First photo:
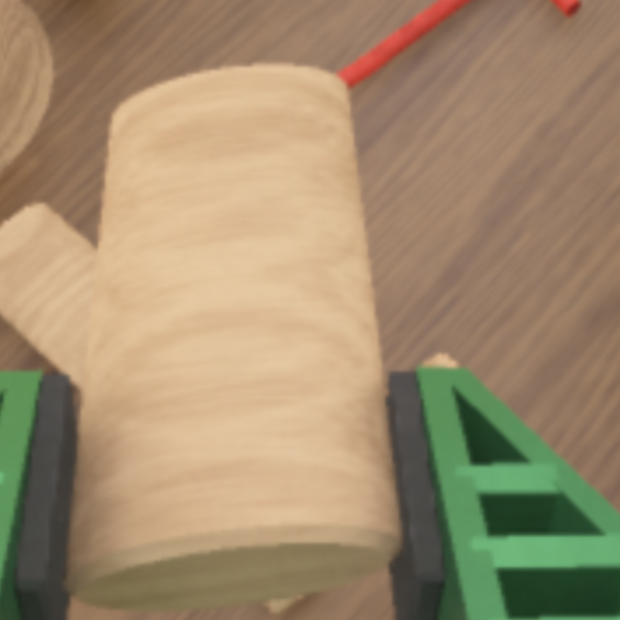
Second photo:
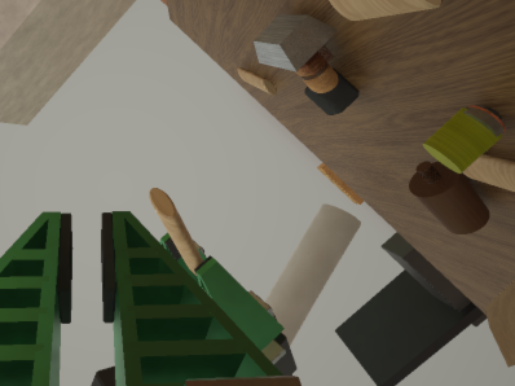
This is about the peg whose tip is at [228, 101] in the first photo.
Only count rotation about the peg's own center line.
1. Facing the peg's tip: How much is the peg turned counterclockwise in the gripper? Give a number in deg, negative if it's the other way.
-11

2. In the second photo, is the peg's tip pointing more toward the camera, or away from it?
toward
